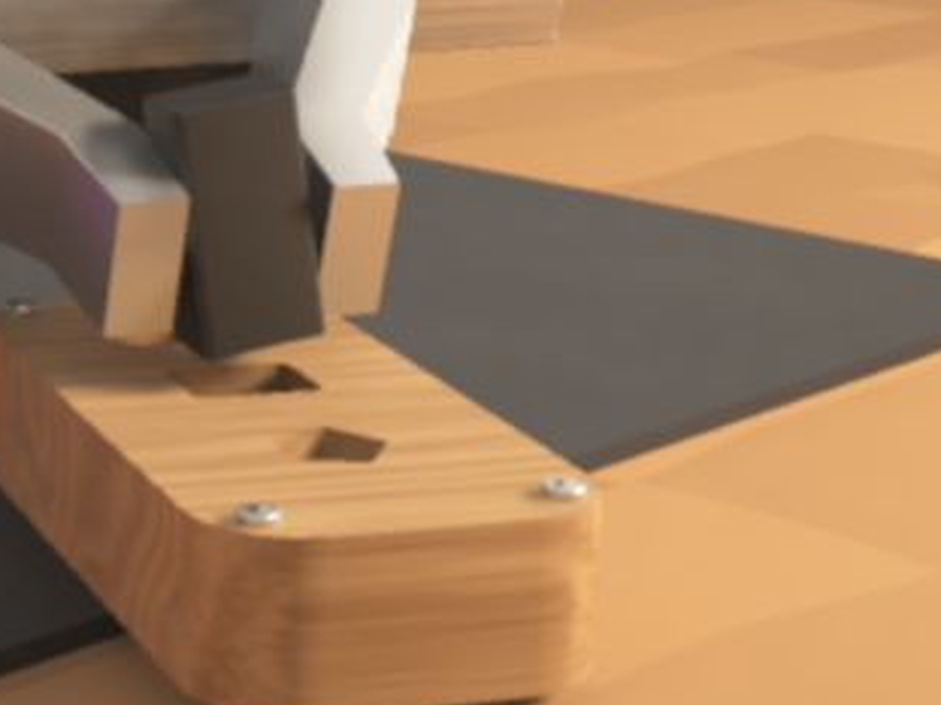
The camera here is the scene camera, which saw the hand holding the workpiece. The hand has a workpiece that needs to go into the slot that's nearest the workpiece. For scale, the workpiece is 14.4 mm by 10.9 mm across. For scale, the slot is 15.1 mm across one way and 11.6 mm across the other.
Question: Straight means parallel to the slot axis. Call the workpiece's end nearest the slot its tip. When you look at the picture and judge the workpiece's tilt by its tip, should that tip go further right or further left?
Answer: The tip should go further left.

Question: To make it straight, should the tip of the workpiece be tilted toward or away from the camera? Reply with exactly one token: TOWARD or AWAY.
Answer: TOWARD

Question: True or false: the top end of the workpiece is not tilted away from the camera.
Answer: True

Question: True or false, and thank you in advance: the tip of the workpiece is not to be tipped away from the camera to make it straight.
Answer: True

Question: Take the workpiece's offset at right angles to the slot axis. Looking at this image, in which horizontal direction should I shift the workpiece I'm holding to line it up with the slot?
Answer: To the left.
